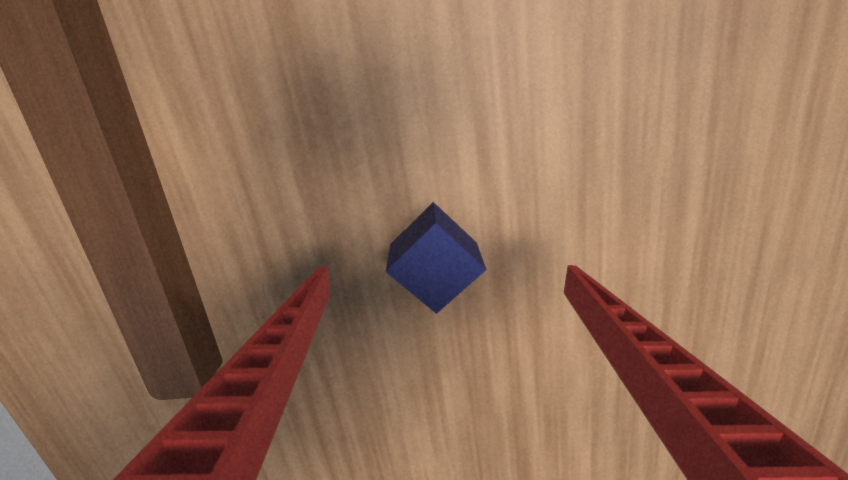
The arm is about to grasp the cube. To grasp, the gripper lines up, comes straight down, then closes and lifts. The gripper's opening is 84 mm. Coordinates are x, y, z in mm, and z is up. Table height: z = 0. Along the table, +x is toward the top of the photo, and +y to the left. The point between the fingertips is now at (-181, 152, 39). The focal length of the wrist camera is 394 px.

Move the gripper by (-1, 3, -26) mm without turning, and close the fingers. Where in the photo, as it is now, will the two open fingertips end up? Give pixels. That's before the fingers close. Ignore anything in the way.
(336, 252) and (537, 251)

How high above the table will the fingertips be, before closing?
12 mm

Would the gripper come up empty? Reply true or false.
false

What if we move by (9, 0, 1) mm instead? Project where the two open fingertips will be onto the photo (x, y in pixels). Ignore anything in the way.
(325, 258) and (570, 257)

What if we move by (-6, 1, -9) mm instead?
(332, 283) and (551, 281)

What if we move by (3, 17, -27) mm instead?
(301, 242) and (503, 241)

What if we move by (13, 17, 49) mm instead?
(203, 330) and (574, 327)

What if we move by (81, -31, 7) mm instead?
(413, 14) and (732, 15)

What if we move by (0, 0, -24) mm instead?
(340, 253) and (545, 252)

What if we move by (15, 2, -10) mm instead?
(324, 230) and (555, 228)
